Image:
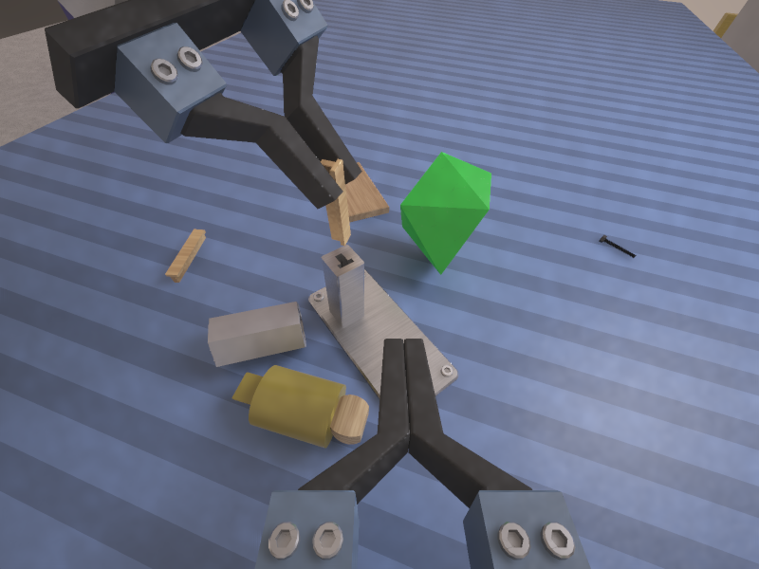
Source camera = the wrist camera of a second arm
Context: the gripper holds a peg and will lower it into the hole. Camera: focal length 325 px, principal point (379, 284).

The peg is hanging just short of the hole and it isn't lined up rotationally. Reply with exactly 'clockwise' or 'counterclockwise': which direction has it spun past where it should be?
counterclockwise
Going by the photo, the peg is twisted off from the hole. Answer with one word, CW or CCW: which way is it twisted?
CCW
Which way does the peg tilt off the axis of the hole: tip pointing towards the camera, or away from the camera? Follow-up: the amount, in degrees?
away, 3.7°
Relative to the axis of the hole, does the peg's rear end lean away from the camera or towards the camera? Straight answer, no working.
towards
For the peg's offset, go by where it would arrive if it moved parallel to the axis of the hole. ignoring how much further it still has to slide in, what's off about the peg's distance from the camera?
it's too far
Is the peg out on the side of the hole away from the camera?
Yes
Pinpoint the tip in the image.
(340, 238)
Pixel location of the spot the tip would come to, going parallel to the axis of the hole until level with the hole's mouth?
(341, 246)
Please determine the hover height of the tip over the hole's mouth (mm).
5 mm
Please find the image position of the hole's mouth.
(342, 259)
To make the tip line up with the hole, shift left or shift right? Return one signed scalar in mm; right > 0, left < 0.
0
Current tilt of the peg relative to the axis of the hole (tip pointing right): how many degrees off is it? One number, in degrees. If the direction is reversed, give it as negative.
+2.6
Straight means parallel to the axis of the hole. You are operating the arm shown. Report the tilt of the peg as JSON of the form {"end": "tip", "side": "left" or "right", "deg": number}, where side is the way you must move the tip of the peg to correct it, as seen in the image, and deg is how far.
{"end": "tip", "side": "left", "deg": 2.6}
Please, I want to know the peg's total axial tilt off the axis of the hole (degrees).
4.5°
